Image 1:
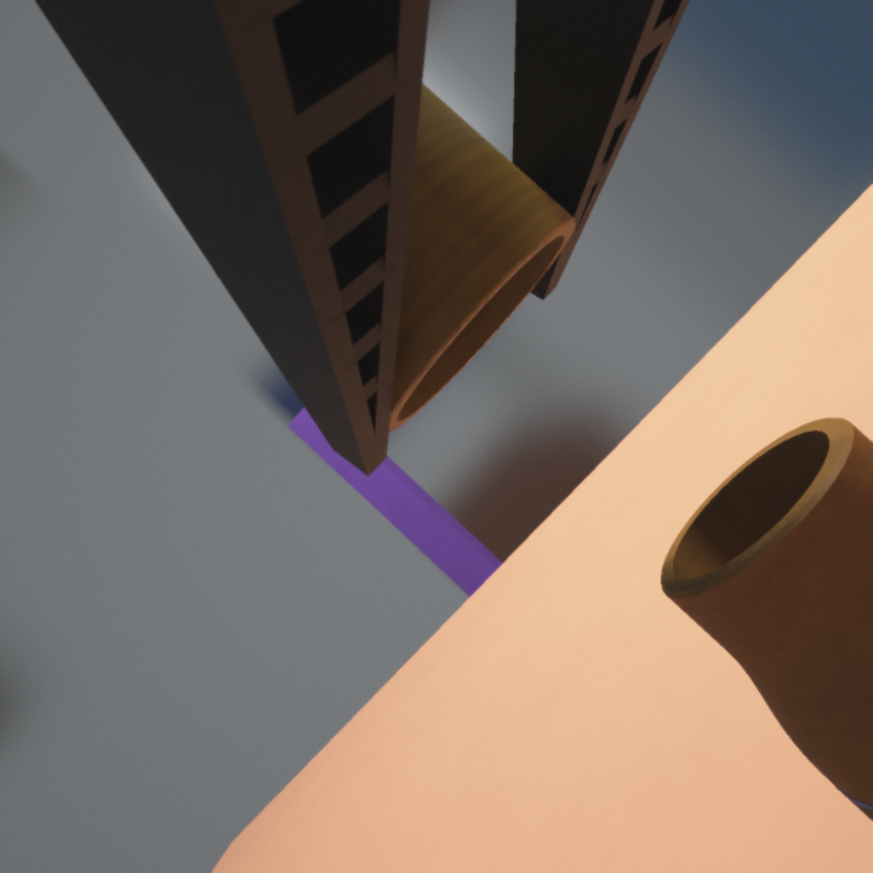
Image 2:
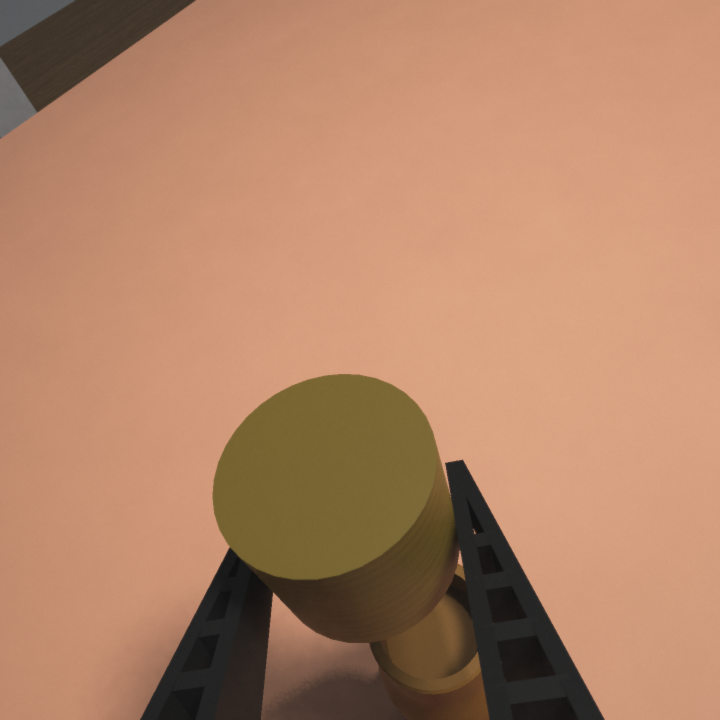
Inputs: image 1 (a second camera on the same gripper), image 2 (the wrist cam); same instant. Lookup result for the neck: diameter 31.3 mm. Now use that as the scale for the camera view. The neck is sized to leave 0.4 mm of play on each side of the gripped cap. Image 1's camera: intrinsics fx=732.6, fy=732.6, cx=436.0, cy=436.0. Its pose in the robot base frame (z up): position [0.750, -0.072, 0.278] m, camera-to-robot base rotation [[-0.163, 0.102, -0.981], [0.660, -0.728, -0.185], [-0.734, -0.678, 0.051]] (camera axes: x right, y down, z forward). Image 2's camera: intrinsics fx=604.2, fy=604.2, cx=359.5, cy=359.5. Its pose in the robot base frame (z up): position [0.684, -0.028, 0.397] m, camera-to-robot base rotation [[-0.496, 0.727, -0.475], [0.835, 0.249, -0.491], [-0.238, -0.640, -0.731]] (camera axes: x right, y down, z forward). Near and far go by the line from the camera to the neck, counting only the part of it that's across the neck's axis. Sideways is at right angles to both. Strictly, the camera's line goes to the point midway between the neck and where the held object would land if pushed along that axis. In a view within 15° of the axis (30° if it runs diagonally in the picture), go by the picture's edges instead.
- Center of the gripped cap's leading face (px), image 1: [480, 332]
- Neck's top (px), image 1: [745, 503]
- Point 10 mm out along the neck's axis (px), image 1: [687, 451]
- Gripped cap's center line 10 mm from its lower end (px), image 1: [424, 281]
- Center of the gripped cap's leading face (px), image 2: [365, 543]
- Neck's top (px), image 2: [430, 620]
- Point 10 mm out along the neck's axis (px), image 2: [423, 606]
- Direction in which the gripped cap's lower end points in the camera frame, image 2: [0.24, 0.64, 0.73]
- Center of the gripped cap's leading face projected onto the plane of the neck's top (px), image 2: [403, 612]
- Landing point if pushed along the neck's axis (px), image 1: [710, 541]
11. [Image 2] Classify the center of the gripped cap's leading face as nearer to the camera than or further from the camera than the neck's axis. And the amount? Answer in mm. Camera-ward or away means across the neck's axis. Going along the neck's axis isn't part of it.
5 mm further
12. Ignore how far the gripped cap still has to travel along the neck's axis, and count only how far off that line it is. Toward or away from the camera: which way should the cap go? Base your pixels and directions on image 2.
Toward the camera
